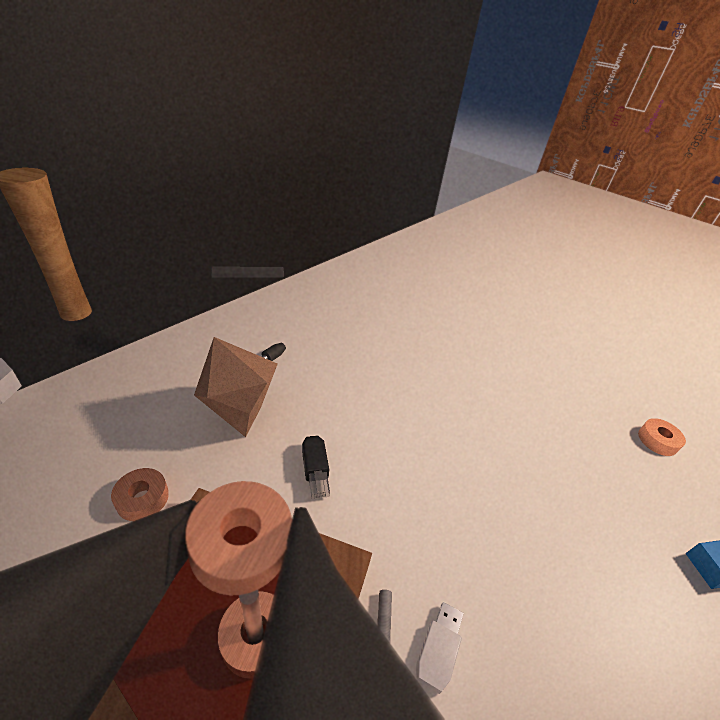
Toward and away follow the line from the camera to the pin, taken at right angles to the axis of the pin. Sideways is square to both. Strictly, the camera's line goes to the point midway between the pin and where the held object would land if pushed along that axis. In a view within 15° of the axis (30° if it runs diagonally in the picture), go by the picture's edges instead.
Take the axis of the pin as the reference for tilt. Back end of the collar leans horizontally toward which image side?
Right
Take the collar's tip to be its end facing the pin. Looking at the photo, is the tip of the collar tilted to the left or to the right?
To the left.
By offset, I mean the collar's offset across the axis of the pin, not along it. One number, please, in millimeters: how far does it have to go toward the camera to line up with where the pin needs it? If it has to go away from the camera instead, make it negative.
+1 mm
